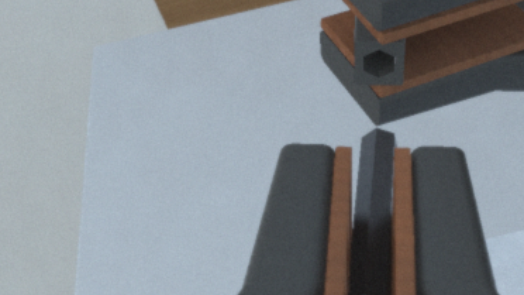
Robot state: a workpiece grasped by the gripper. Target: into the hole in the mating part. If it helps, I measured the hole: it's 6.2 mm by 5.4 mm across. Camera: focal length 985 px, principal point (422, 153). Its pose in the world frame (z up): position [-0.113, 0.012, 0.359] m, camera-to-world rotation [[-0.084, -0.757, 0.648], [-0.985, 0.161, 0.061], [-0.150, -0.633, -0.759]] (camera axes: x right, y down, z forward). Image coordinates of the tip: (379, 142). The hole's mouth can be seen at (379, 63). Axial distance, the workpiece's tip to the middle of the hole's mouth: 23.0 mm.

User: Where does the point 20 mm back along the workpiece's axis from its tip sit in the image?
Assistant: (373, 225)
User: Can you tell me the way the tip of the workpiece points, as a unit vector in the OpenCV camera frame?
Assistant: [0.01, -0.58, 0.81]
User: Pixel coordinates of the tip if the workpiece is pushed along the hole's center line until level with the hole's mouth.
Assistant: (380, 49)
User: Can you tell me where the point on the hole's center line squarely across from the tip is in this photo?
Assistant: (377, 156)
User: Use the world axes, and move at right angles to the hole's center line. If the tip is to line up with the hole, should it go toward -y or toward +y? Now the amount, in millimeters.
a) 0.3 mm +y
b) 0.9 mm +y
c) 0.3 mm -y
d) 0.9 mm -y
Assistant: b
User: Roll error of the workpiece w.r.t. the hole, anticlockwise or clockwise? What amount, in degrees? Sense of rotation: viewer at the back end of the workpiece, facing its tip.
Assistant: 11° anticlockwise
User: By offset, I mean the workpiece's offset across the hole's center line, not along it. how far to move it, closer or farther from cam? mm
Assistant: farther, 3.0 mm
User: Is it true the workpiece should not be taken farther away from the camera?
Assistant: No
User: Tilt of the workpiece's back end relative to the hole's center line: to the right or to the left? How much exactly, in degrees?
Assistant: 2° left
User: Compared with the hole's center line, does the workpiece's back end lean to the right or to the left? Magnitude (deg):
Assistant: 2° left
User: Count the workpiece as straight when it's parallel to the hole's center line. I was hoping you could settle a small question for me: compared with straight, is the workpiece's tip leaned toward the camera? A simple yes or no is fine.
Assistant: No
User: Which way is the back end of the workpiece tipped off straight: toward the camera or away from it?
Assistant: The back end is tipped toward the camera.
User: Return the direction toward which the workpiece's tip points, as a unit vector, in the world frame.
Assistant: [0.97, -0.05, -0.25]
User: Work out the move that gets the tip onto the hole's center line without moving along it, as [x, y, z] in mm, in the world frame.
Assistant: [-0.3, 0.9, -2.9]
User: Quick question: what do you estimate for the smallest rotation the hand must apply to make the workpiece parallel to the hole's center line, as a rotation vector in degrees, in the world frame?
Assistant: [0, -8, 0]
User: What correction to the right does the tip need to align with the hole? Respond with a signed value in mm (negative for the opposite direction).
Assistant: -0.3
